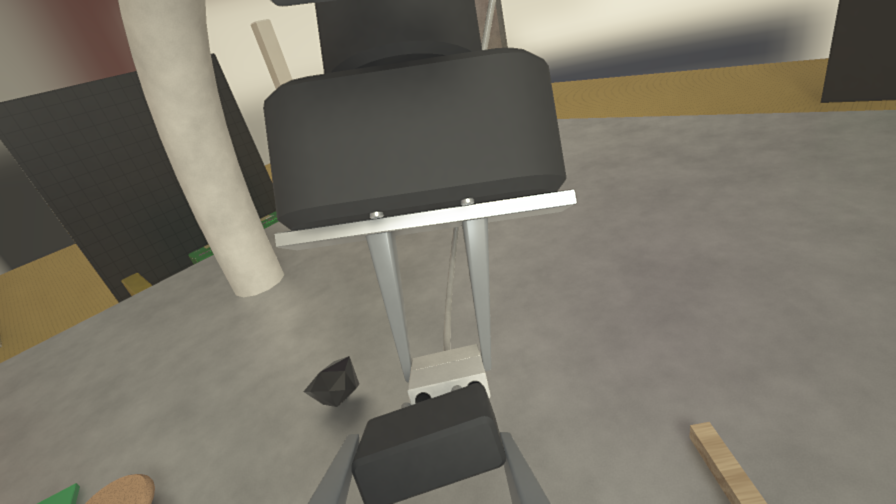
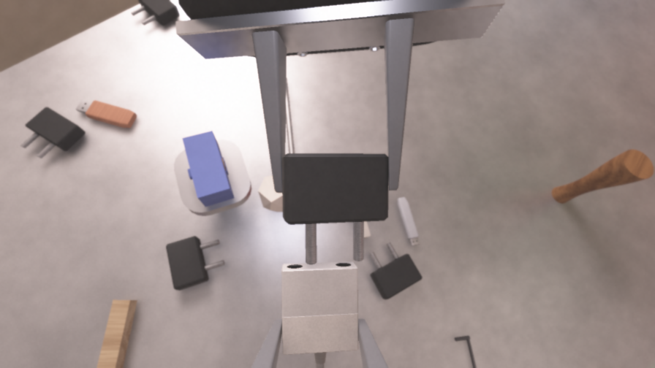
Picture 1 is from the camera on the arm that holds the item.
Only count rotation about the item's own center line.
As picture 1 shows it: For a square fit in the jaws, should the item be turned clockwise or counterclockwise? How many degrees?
20 deg clockwise
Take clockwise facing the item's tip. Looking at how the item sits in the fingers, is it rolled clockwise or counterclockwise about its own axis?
Clockwise
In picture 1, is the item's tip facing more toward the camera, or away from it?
Away
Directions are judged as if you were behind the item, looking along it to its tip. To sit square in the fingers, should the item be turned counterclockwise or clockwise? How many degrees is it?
20 deg clockwise
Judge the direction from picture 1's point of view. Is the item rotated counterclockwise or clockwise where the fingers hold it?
Counterclockwise
